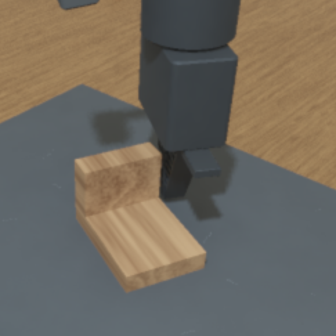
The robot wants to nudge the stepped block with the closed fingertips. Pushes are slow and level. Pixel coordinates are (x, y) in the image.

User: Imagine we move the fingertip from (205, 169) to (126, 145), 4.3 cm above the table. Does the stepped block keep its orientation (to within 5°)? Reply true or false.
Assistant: false
